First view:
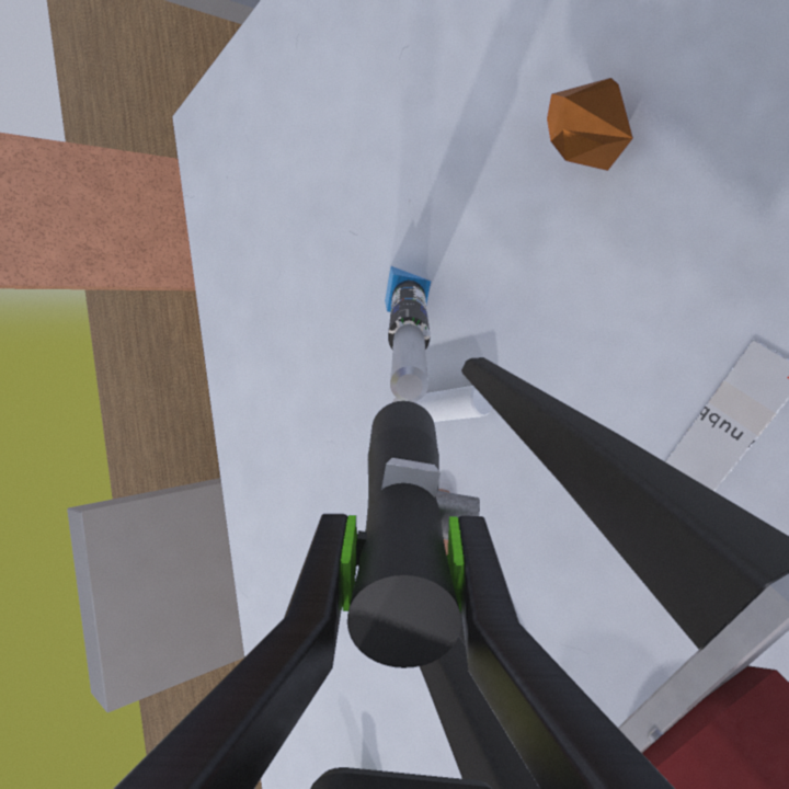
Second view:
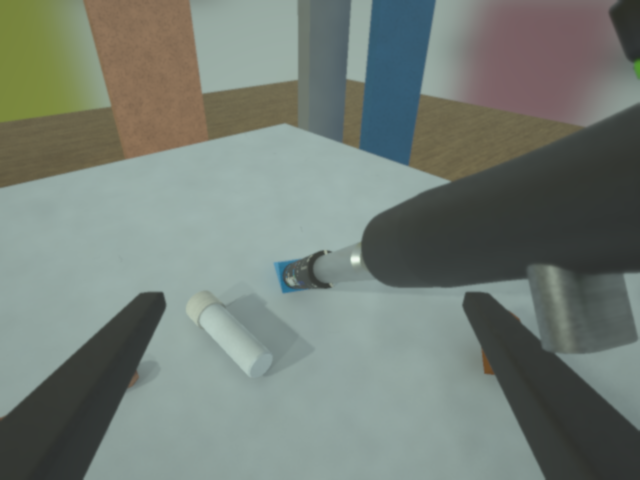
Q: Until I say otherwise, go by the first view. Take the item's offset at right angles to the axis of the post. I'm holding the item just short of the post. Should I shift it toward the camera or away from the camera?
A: I should shift it toward the camera.
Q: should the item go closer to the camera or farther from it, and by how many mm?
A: closer to the camera, 4 mm
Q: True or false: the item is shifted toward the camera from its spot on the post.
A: False
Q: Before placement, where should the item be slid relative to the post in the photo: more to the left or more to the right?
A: It should be slid more to the right.
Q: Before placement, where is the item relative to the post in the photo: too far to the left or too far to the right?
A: It's too far to the left.
